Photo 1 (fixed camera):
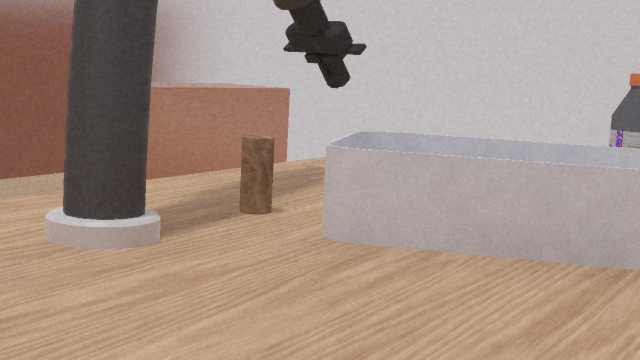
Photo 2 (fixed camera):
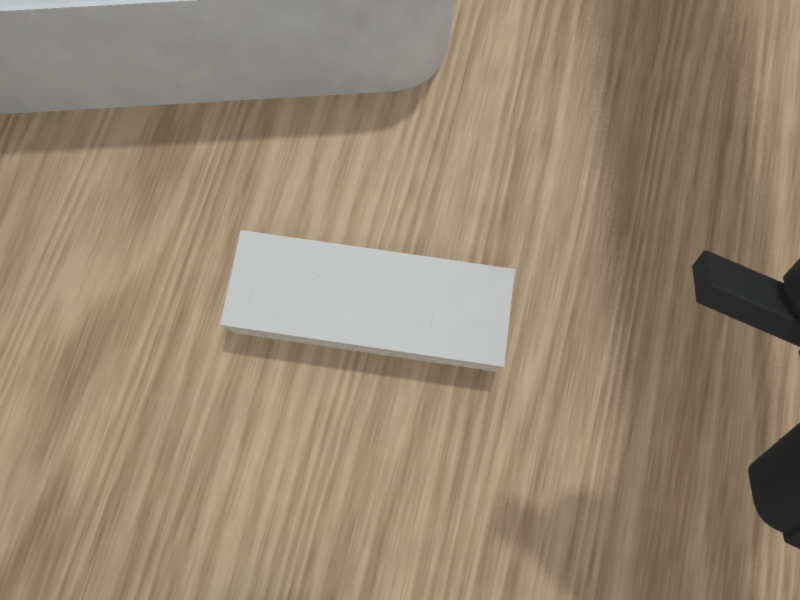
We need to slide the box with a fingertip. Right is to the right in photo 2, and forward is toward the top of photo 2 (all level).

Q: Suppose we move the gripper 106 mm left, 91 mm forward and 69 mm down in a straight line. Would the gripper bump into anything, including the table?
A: No
